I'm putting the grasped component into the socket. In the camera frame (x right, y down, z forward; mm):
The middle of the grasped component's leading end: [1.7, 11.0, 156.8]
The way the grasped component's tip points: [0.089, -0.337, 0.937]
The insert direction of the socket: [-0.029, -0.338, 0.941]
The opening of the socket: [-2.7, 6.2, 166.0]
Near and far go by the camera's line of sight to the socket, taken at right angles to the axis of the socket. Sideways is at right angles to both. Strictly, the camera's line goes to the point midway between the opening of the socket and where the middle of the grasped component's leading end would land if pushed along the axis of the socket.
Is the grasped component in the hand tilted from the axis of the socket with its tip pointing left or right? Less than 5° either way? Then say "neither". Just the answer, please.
Right
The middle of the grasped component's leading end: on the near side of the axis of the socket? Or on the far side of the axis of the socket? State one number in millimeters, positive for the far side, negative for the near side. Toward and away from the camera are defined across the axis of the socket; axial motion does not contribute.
1.7
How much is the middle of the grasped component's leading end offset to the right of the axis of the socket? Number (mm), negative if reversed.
4.0
